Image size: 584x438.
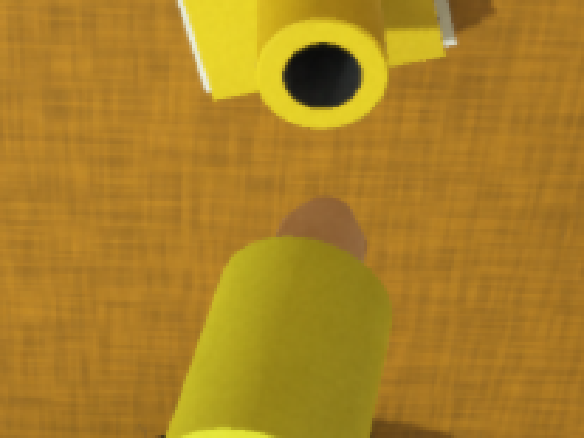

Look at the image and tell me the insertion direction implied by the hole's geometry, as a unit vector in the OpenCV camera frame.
[0.07, -0.50, 0.87]
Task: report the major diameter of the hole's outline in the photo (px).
80
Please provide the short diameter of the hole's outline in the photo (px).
66
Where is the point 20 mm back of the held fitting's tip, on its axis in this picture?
(292, 350)
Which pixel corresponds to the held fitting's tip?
(328, 215)
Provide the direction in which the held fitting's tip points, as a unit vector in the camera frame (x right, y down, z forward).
[0.27, -0.53, 0.81]
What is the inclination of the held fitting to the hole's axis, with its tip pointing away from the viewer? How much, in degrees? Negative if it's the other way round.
-2
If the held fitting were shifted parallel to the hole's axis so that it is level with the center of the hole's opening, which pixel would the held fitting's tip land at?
(322, 93)
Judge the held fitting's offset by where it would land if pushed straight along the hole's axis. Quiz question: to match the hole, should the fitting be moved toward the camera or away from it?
Toward it
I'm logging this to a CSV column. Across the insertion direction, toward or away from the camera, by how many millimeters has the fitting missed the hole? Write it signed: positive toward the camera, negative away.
-2.5
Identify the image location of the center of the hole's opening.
(322, 76)
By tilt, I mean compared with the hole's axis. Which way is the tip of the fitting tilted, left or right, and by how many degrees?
Right, 12 degrees
